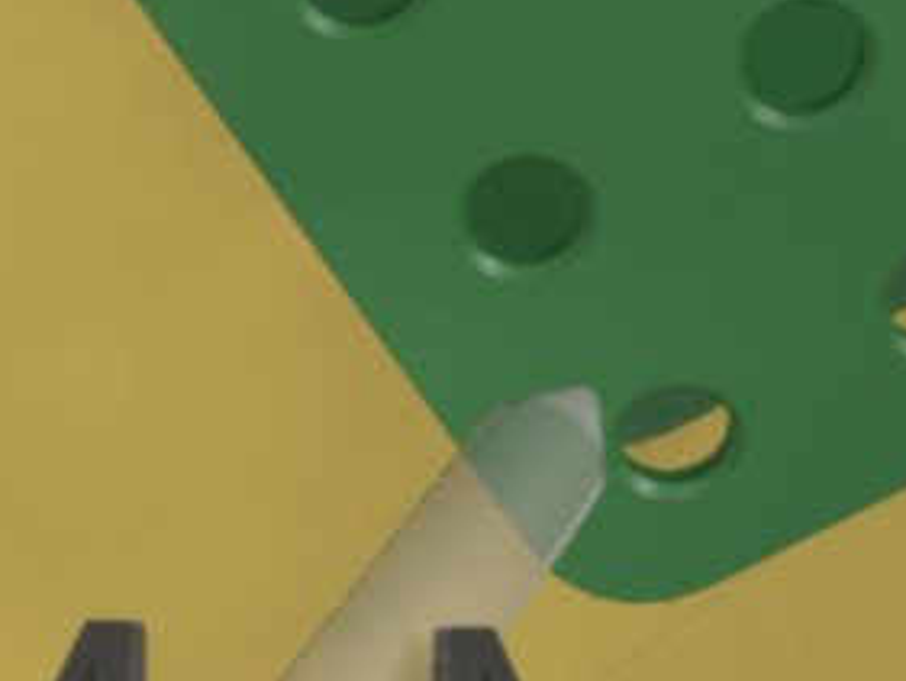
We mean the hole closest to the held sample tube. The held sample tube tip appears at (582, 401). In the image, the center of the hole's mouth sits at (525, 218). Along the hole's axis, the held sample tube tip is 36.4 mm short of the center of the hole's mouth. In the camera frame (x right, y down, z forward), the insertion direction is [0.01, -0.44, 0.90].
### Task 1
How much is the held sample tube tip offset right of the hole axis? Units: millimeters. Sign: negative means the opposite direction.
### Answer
1.7
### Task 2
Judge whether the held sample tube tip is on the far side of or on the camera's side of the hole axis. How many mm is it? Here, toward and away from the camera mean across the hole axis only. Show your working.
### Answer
Tip at (582, 401), hole at (525, 218)
Gap along the axis ≈ 36.4 mm
Pushed straight in, it lands at (537, 166)
Its miss has a component of 49.9 px towards the camera
Scale that way ≈ 10.79 px/mm
Offset = 49.9 / 10.79 = 4.6 mm
Answer: camera's side, 4.6 mm
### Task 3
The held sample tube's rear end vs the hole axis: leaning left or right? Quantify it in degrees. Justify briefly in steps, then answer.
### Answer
Tip at (582, 401)
30 mm back along its center line: (406, 641)
If it were straight, that would be at (635, 673)
The difference has a component of 220.6 px left
At about 17.04 px/mm, that's 220.6 / 17.04 = 12.9 mm
Its rear end leans asin(12.9 / 30) = 25° that way, so its tip points right
Answer: left, 25°
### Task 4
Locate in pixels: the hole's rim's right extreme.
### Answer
(585, 208)
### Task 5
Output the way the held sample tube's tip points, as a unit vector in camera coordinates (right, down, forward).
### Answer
[0.45, -0.40, 0.80]
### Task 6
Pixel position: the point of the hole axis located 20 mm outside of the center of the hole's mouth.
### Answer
(547, 341)
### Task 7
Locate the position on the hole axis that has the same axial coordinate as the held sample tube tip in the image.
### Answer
(568, 460)
